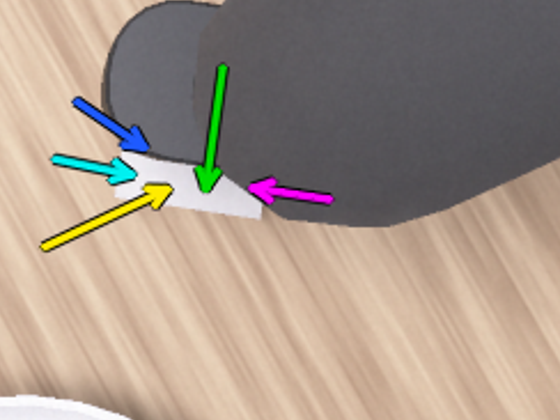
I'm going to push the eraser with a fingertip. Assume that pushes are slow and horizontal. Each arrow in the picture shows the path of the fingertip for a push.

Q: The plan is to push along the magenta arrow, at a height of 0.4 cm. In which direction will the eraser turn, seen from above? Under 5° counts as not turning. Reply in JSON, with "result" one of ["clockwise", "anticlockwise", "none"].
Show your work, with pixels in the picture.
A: The push goes from [329, 199] to [253, 188].
In the picture, it goes mostly left.
The center of mass is at [190, 178].
The push's line passes through the center of mass.
Pushing left, through the center of mass, slides it with almost no turn.
Answer: {"result": "none"}
